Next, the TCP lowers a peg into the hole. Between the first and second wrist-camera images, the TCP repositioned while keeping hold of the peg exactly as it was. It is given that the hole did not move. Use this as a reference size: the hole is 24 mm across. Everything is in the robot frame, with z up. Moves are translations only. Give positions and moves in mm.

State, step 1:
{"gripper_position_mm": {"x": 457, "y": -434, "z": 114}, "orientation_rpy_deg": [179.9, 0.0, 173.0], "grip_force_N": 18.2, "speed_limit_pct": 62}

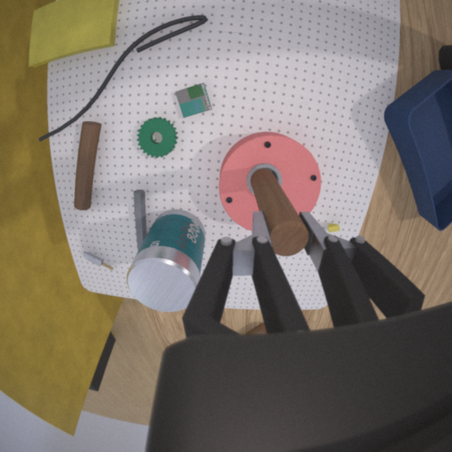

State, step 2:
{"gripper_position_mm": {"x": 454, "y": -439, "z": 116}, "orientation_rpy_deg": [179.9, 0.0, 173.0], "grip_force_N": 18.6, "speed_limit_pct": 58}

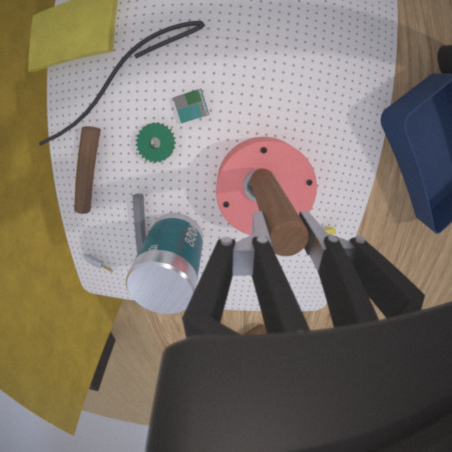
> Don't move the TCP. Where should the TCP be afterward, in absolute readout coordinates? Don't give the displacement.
{"x": 454, "y": -439, "z": 116}
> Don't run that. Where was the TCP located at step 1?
{"x": 457, "y": -434, "z": 114}
